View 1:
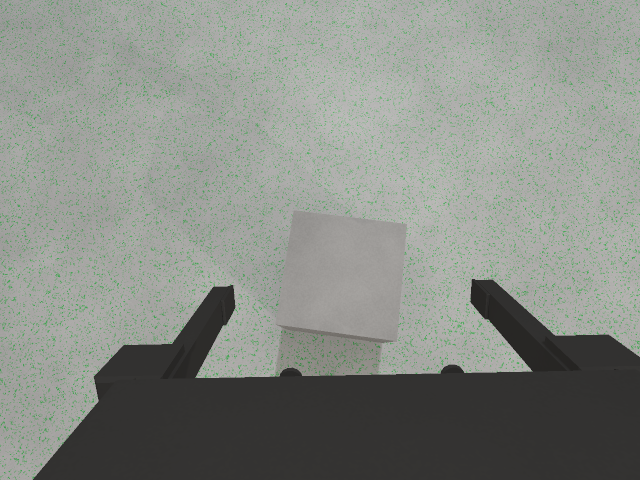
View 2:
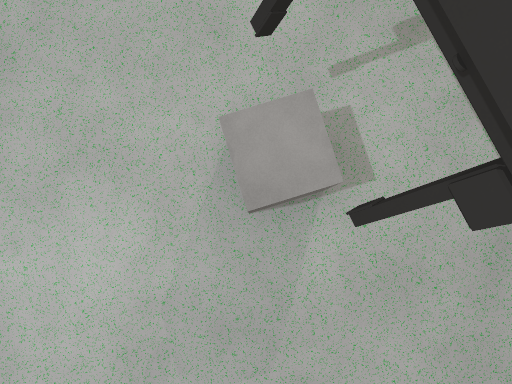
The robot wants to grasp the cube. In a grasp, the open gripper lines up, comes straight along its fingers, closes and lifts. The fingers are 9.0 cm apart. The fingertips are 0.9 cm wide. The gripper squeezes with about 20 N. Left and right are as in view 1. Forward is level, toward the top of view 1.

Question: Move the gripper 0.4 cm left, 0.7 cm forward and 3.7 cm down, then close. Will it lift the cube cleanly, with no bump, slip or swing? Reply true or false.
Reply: true

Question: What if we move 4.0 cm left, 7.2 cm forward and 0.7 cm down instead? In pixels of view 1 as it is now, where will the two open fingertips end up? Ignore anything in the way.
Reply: (158, 136) and (359, 130)

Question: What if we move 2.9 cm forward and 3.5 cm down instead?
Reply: (254, 244) and (440, 239)

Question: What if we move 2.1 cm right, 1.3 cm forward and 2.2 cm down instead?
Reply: (294, 271) and (499, 266)
